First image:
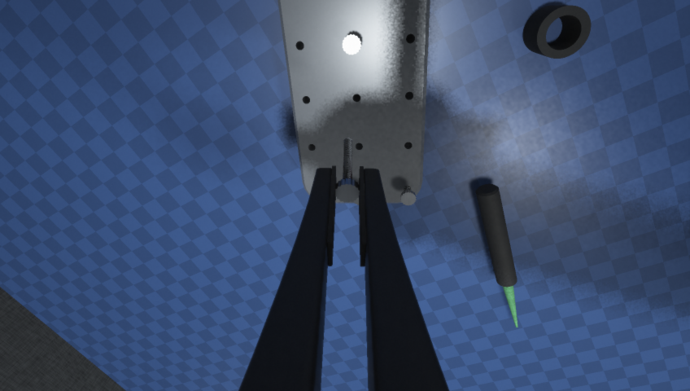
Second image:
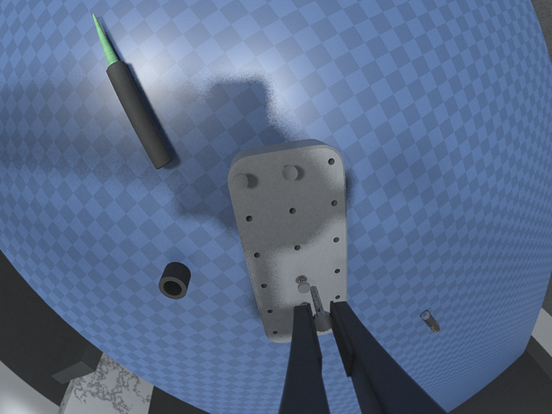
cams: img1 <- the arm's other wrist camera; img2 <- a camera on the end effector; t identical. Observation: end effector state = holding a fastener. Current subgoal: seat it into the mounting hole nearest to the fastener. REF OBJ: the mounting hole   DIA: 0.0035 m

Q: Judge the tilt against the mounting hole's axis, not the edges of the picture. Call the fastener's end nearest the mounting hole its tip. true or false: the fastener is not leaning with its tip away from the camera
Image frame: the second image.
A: false

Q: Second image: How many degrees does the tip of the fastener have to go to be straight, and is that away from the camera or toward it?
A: 15°, toward the camera

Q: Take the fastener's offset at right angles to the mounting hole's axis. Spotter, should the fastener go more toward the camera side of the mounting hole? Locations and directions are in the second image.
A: No

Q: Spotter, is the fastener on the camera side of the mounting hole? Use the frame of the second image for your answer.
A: Yes

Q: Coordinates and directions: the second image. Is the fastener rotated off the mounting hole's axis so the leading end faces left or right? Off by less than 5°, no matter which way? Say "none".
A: none

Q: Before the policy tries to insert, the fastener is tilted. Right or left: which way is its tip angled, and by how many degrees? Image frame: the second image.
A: Right, 2 degrees
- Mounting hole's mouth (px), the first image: (356, 97)
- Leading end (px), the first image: (348, 140)
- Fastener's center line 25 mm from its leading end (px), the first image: (347, 191)
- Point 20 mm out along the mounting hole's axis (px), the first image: (352, 110)
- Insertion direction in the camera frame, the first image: [0.12, -0.46, 0.88]
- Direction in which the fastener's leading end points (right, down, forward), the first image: [0.02, -0.66, 0.75]
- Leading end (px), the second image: (313, 288)
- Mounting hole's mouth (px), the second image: (297, 247)
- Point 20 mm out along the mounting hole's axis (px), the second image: (304, 268)
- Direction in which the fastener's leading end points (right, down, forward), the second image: [0.00, -0.13, 0.99]
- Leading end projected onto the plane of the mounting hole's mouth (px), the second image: (295, 240)
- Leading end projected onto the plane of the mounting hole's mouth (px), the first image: (357, 108)

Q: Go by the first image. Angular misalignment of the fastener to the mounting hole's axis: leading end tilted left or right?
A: Left
